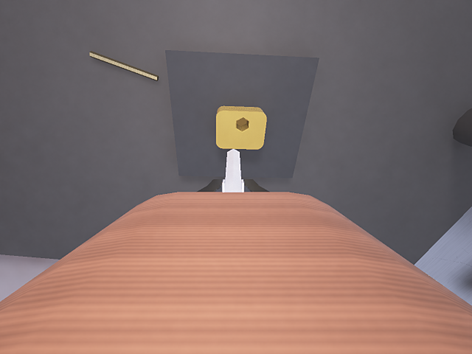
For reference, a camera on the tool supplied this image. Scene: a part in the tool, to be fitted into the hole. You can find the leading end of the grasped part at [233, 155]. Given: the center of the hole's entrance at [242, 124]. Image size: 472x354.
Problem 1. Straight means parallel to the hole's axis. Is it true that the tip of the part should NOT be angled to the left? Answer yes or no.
no

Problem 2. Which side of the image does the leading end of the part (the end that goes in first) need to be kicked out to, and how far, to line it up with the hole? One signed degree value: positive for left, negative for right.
2°

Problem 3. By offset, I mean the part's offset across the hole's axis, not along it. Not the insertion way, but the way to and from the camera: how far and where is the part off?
26 mm too far from the camera

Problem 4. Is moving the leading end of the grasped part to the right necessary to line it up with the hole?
yes

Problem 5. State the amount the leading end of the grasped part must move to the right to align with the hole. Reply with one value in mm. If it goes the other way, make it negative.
14

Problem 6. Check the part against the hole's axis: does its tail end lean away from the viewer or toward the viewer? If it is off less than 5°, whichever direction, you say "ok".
ok

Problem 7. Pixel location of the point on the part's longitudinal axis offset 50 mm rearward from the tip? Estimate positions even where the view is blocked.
[233, 179]

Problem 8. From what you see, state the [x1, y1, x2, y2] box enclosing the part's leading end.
[227, 149, 239, 160]

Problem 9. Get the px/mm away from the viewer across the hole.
0.9

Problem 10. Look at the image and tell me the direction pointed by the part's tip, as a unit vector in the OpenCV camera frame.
[0.00, -0.50, 0.87]

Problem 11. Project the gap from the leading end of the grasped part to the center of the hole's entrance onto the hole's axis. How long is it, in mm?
Hard to tell at this size: roughly 0 to 22 mm. A closer look would help.

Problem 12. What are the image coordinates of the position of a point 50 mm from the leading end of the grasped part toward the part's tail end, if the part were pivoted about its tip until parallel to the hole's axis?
[235, 179]

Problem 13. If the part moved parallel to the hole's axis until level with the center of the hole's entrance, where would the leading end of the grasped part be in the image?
[232, 149]
